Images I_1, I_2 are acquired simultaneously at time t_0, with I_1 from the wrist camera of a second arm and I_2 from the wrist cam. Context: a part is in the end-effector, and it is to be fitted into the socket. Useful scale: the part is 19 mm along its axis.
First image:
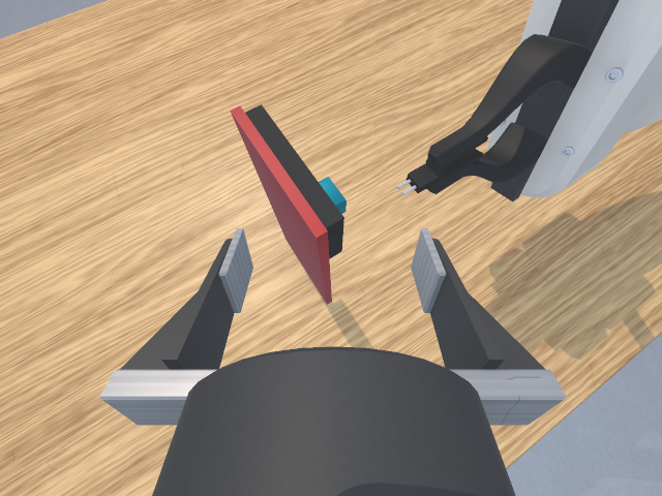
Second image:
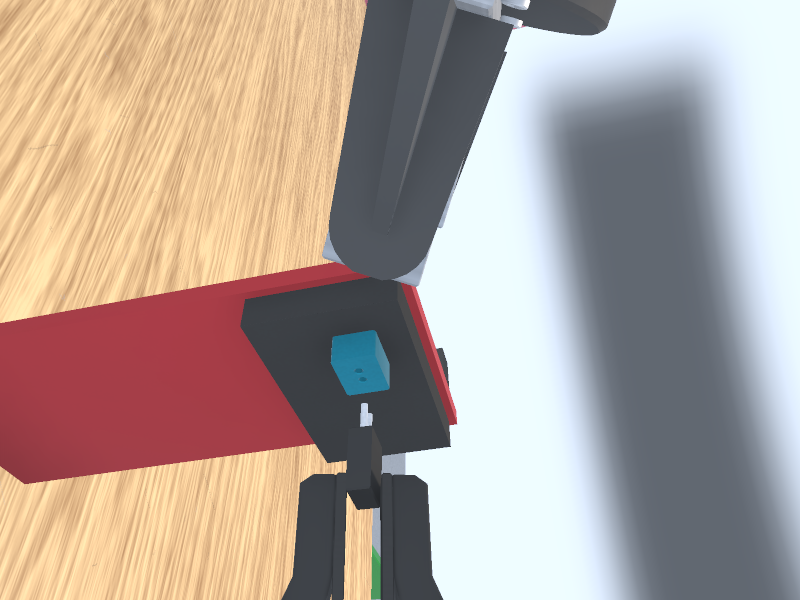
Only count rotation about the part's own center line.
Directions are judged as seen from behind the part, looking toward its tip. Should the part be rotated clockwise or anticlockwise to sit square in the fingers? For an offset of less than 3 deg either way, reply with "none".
Clockwise
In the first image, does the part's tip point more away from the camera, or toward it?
Toward
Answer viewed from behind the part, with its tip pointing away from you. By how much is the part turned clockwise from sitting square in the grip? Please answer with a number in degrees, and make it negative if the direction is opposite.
-15
